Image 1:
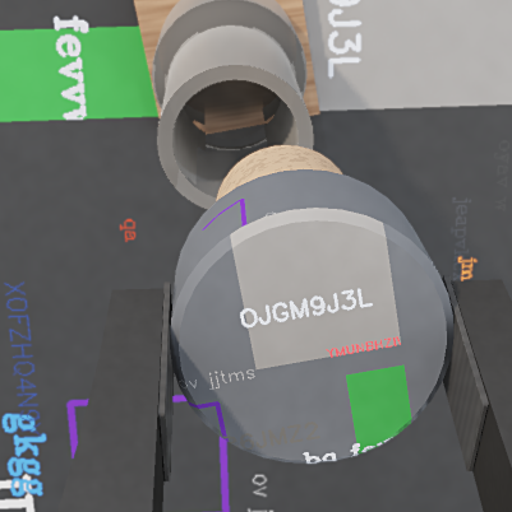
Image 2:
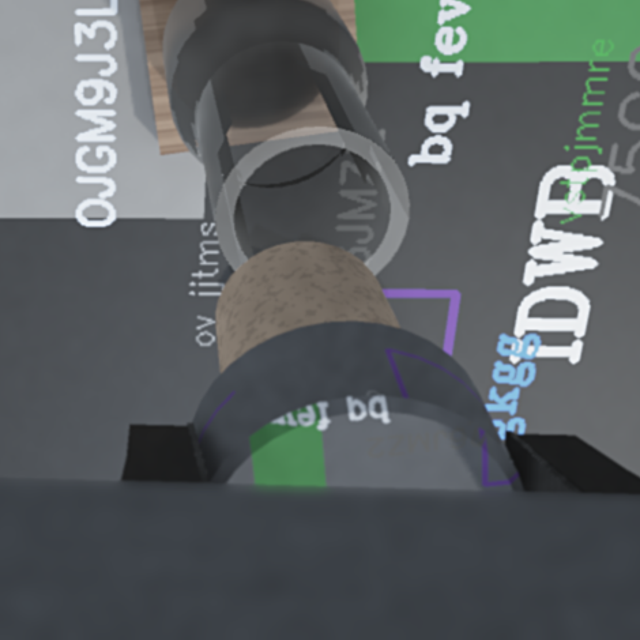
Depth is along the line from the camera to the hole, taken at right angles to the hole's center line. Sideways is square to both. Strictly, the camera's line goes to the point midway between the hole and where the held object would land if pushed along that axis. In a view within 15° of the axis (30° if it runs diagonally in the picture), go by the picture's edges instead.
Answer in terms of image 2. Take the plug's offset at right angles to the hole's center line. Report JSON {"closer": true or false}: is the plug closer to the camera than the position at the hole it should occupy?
{"closer": true}

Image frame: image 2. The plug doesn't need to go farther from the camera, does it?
Yes, it does.

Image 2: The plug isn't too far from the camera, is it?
No, it isn't.

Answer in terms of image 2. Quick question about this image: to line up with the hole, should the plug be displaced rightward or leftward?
It should be displaced rightward.
